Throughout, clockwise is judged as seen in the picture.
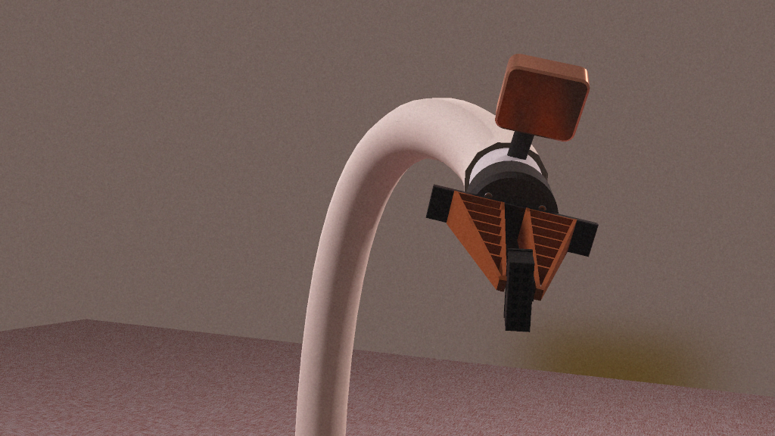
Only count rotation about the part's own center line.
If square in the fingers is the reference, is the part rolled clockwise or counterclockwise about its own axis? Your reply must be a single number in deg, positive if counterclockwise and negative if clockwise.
11

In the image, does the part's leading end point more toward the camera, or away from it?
toward
